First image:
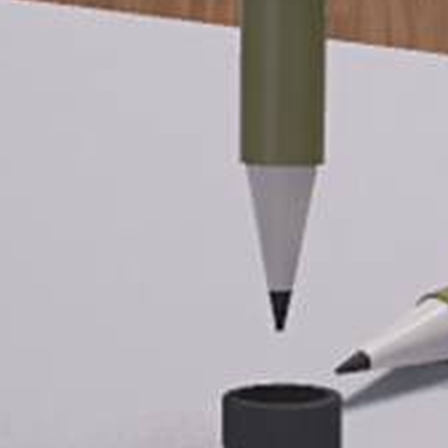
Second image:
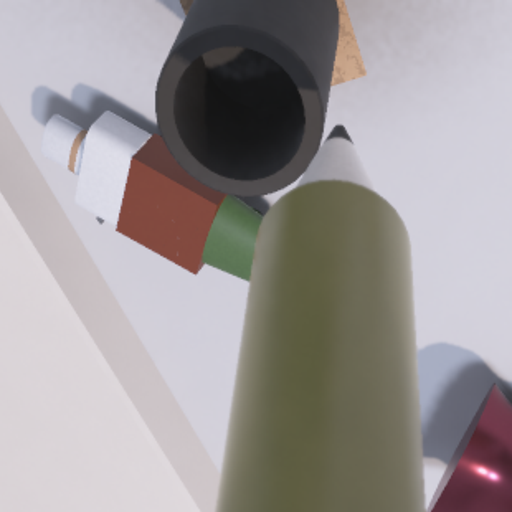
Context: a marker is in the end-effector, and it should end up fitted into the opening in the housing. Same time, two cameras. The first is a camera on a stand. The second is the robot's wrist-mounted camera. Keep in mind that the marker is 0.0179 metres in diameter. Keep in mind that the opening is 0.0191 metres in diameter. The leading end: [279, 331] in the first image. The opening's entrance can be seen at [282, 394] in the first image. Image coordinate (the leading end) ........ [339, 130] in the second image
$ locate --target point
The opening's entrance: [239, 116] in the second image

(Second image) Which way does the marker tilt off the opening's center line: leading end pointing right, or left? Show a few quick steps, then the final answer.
Leading end at [339, 130]
50 mm back along its center line: [330, 325]
If it were straight, that would be at [313, 319]
The difference has a component of 17.3 px right
At about 9.59 px/mm, that's 17.3 / 9.59 = 1.8 mm
Its rear end leans asin(1.8 / 50) = 2° that way, so its leading end points left
Answer: left
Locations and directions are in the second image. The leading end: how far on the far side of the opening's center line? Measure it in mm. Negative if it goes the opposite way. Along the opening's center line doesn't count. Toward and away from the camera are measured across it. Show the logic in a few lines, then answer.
The second image: leading end at [339, 130], opening at [239, 116]
The first image: leading end at [279, 331], opening at [282, 394]
Let g be the gap along the axis, d the offset away from the second image's camera, and s the offset to the right in the second image
s ≈ 13.9 mm
In the second image it looks -3.1 mm out along the axis: 0.38 g + 0.92 d - 0.1 s = -3.1
In the first image it looks 13.1 mm out along the axis: 0.98 g - 0.08 d + 0.19 s = 13.1
Solving: g = 10.2 mm, d = -6.1 mm
Answer: -6.1
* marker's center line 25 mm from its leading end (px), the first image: [281, 211]
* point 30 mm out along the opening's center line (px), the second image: [211, 208]
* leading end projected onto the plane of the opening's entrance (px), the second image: [343, 102]
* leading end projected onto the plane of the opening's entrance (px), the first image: [280, 379]
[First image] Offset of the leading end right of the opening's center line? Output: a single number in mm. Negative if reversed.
-0.4
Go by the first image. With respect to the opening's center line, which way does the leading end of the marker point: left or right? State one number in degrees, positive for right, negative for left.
-1
